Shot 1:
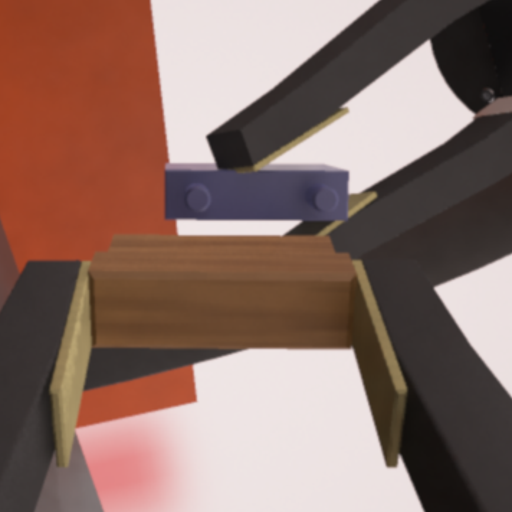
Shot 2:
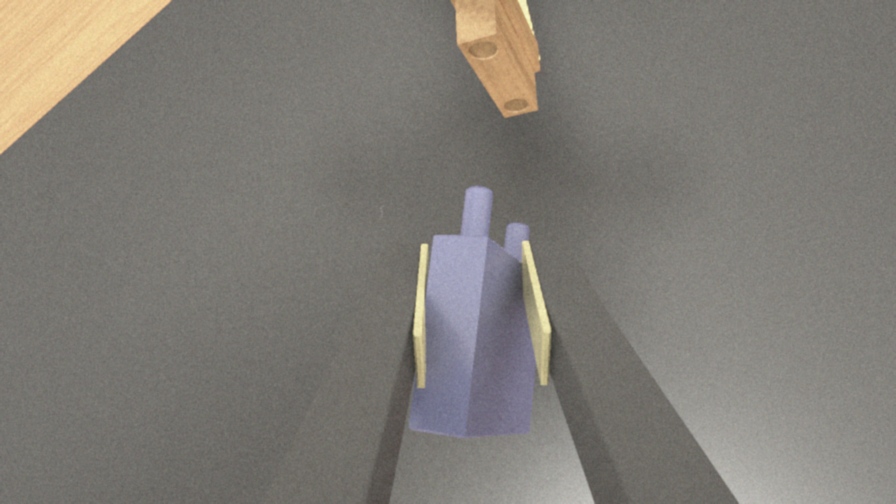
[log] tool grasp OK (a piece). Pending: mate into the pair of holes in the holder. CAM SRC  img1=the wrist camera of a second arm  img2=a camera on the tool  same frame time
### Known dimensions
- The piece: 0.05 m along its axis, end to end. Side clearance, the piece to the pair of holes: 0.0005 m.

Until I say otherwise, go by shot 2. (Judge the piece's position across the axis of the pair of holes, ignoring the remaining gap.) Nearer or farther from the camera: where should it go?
farther

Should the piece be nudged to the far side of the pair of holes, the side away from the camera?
Yes

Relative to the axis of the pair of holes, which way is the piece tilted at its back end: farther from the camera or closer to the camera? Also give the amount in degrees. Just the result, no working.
6° farther

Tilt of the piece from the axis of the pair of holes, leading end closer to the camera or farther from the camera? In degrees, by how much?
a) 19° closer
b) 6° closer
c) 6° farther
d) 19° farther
b

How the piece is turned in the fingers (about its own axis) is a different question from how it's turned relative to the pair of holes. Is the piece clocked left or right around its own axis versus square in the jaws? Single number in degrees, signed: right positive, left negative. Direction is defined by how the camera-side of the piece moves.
-22

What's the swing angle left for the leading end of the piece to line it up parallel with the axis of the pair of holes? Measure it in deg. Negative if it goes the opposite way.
10

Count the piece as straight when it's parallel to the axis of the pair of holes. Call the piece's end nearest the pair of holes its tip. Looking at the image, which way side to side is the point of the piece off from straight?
Right
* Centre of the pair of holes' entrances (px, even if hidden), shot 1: (220, 261)
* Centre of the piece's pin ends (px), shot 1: (261, 199)
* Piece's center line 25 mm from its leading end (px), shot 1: (252, 191)
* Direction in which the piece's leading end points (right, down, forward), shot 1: [0.01, 0.18, -0.98]
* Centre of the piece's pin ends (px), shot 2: (500, 209)
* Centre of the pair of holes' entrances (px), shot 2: (501, 80)
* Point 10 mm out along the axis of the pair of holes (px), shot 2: (503, 113)
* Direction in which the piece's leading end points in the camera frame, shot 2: [0.12, -0.97, 0.20]
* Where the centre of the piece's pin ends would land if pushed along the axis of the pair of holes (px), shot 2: (491, 61)
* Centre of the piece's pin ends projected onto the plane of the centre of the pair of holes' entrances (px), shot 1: (271, 260)

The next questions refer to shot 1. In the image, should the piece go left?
Yes

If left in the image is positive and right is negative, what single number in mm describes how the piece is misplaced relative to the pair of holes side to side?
-9 mm
